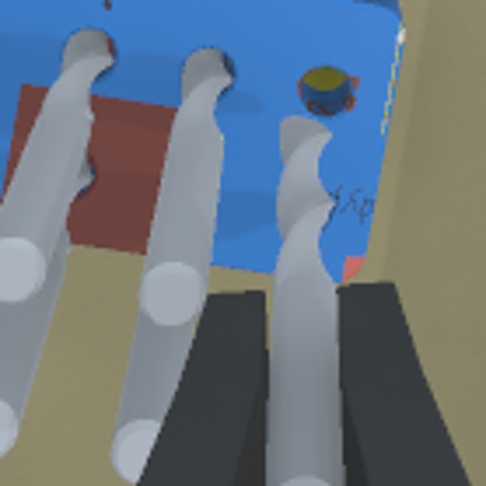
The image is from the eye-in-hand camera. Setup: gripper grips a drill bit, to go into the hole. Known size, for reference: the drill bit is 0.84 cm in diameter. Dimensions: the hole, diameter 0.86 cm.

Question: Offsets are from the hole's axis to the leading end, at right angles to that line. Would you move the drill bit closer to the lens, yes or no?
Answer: Yes
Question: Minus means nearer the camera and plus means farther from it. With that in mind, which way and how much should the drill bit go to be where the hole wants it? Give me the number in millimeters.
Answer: -0.9 mm
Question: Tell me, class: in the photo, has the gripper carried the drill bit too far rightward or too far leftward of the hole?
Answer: It has carried it too far leftward.
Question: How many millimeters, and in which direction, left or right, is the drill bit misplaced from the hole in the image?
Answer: 3.4 mm, left
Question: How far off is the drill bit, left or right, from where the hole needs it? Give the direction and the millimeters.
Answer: 3.4 mm left
